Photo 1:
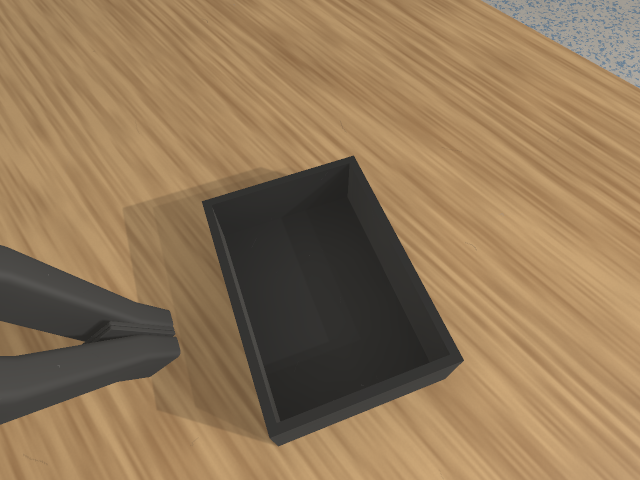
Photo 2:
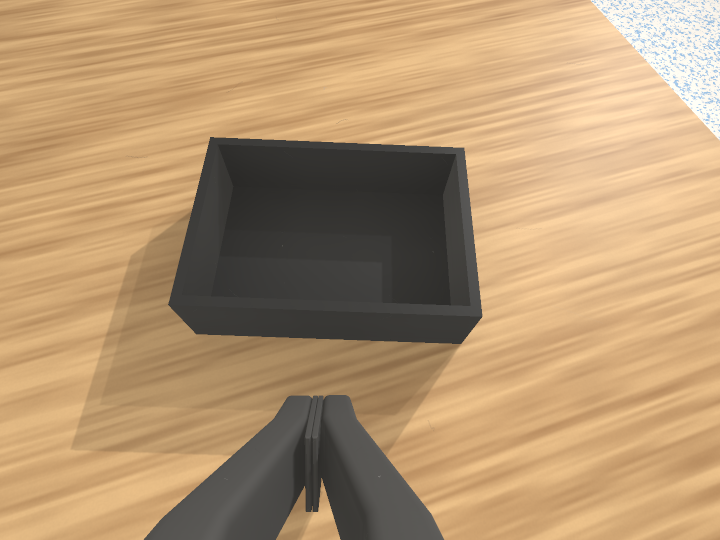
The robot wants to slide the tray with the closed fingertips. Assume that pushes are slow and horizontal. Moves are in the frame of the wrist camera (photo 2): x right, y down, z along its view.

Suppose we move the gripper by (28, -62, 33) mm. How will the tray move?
It slides, and turns counterclockwise by about 25° (seen from above).

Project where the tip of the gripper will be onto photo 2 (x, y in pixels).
(391, 255)

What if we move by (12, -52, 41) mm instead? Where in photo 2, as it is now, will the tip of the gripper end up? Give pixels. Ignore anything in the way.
(353, 279)
